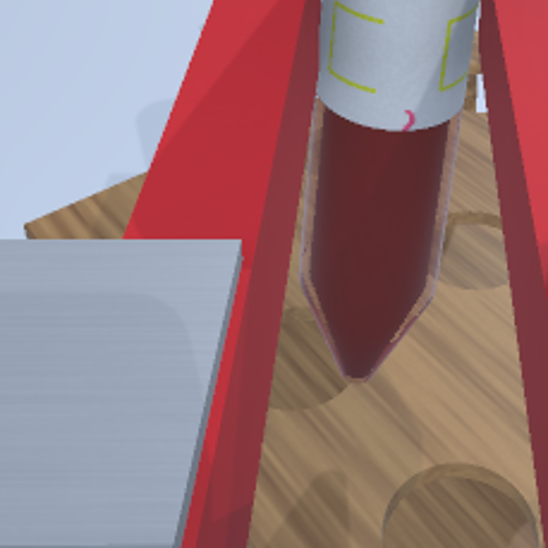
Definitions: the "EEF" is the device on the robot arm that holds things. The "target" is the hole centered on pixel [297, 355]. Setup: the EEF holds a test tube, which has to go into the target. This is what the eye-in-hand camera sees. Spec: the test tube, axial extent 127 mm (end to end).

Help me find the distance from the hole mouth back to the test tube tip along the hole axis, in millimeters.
11.3 mm
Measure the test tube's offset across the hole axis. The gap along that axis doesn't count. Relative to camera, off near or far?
Near
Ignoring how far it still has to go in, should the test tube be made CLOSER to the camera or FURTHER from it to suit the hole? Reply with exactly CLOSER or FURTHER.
FURTHER
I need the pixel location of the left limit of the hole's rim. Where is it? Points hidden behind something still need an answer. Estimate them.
(231, 361)
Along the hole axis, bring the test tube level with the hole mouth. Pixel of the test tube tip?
(357, 413)
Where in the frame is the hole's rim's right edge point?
(362, 350)
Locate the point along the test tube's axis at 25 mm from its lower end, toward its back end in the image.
(369, 266)
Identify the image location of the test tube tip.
(356, 370)
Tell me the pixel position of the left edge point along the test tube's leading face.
(340, 370)
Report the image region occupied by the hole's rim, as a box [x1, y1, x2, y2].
[232, 307, 362, 410]
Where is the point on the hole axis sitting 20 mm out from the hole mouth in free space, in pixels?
(293, 280)
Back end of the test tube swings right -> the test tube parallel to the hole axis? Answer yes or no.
No
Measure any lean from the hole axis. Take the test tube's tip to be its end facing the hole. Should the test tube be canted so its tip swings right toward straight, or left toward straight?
Right
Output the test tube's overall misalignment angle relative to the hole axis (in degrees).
6.0°
